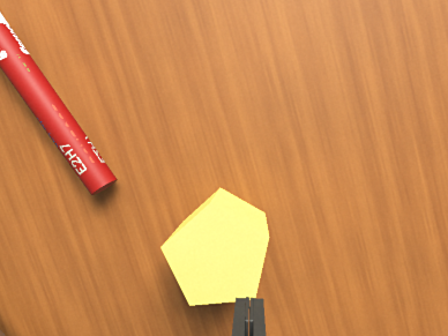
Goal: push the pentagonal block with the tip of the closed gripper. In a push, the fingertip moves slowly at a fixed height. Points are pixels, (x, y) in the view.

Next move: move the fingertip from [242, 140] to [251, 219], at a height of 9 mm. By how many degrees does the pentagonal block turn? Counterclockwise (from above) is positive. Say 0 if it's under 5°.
-26
